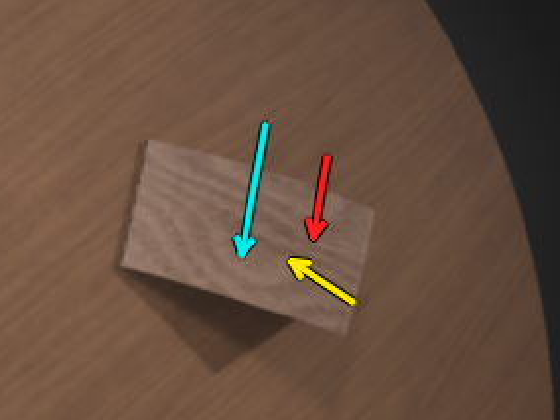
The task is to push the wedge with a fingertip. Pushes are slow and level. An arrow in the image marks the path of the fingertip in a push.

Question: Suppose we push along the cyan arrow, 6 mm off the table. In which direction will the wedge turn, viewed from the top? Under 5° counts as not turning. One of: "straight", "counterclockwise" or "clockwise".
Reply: counterclockwise
